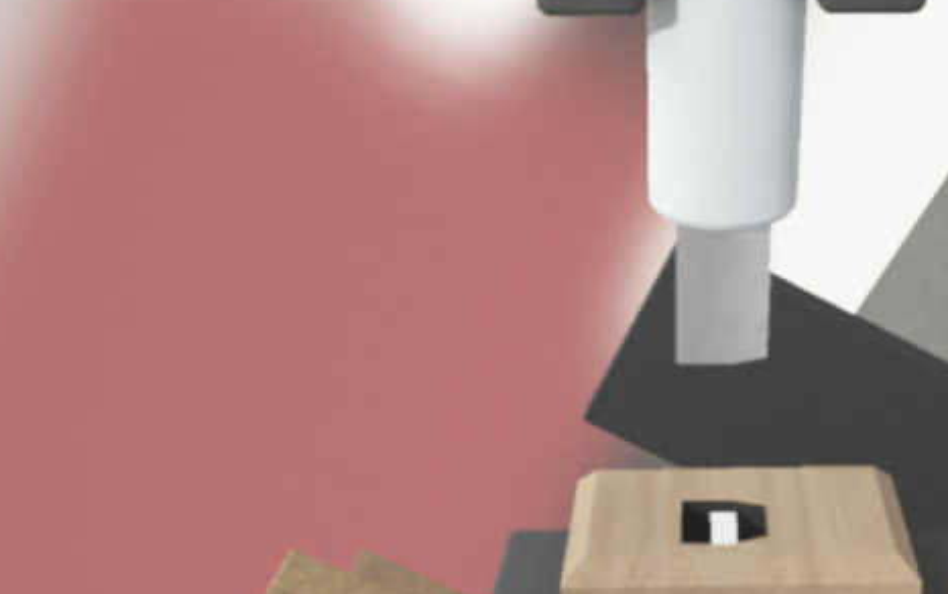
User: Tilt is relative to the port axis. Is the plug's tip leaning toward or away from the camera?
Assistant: It's leaning away from the camera.
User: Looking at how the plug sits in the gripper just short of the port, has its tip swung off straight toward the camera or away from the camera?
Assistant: Its tip has swung 5.3° away from the camera.
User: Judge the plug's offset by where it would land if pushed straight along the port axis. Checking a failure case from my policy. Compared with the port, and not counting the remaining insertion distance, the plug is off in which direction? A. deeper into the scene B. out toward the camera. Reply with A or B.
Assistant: B
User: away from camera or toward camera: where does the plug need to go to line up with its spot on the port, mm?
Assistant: away from camera, 1.7 mm
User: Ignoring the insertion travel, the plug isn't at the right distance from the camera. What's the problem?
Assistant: It's too close to the camera.
